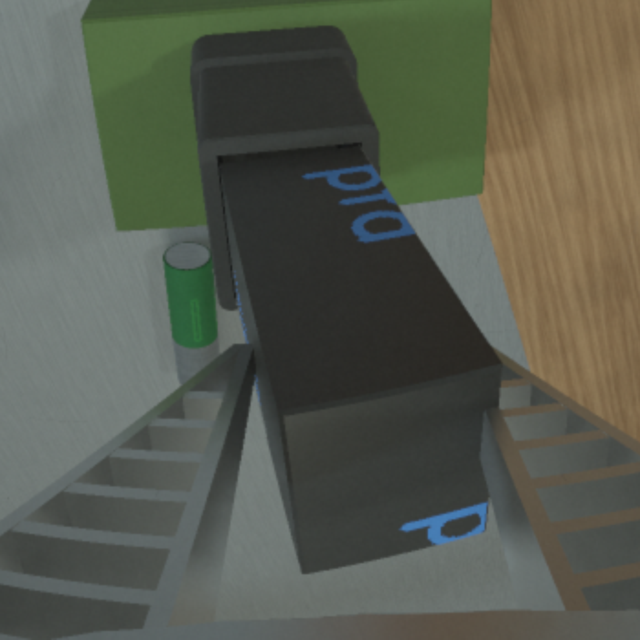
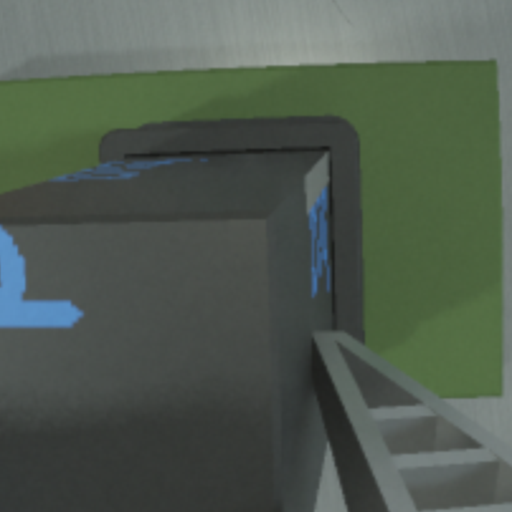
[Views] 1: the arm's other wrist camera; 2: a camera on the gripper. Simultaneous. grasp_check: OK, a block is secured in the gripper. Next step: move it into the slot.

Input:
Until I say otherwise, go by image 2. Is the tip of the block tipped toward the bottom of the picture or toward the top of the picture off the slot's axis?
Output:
up
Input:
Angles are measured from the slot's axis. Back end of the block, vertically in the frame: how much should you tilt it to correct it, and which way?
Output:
4°, up
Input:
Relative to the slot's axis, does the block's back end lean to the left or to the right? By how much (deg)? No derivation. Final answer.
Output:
4° left
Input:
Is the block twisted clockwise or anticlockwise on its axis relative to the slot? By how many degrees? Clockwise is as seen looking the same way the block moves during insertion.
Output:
0°
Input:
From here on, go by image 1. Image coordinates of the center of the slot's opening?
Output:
(295, 225)
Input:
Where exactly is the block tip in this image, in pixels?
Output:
(296, 231)
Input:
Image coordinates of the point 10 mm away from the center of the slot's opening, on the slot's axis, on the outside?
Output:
(301, 256)
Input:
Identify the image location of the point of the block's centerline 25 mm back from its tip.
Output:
(325, 308)
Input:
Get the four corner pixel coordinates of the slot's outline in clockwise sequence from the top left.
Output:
(216, 155), (362, 142), (365, 284), (234, 299)
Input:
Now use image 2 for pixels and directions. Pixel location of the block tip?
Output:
(230, 282)
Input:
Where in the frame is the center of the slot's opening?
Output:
(231, 280)
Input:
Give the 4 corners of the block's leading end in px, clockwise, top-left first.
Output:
(129, 162), (324, 155), (330, 402), (142, 401)
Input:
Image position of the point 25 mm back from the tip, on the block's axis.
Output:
(195, 326)
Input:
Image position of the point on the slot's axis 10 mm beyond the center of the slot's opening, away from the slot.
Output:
(225, 290)
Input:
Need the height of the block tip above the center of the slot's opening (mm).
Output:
2.1
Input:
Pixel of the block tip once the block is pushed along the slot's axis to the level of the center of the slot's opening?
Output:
(231, 281)
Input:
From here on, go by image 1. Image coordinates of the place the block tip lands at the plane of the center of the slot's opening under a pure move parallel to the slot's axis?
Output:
(294, 225)
